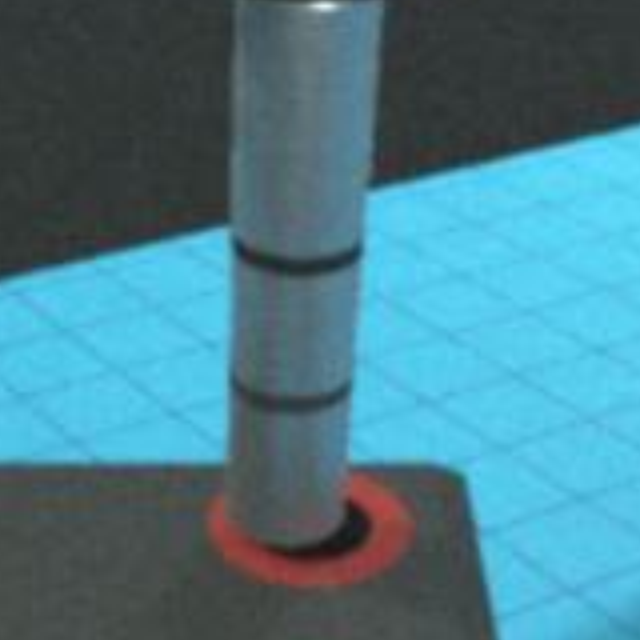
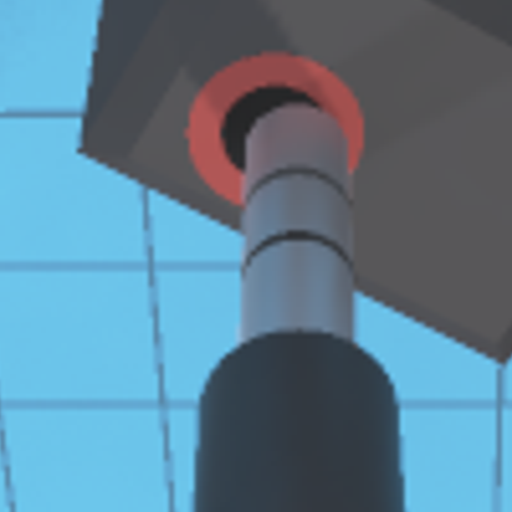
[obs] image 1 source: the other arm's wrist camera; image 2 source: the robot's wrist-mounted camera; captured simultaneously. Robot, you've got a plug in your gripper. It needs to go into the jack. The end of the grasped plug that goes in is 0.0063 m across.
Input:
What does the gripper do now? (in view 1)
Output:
Move the plug 1 mm right. Then push it straight in.
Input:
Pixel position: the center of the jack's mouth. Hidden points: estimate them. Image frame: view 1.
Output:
x=310, y=524
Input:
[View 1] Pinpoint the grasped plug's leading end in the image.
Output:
x=284, y=524
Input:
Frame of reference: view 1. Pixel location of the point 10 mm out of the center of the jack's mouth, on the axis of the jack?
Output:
x=319, y=363
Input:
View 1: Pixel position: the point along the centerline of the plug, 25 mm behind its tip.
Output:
x=305, y=71
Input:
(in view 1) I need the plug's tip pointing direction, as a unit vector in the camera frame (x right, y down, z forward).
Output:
[0.00, 0.75, 0.67]
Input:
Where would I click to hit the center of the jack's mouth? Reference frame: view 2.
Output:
x=275, y=134
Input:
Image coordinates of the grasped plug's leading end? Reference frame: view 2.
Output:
x=296, y=144
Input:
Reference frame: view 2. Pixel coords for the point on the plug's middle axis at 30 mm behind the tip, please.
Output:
x=298, y=414
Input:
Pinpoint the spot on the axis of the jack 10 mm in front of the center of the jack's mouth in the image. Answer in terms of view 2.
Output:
x=274, y=213
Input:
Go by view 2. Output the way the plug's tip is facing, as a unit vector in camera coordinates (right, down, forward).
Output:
[0.00, -0.58, 0.81]
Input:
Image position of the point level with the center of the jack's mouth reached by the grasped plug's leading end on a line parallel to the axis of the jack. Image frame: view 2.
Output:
x=296, y=143
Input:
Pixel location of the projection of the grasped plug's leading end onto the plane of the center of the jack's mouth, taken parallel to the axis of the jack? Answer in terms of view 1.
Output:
x=283, y=526
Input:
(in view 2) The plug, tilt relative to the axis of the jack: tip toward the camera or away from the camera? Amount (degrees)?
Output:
0°
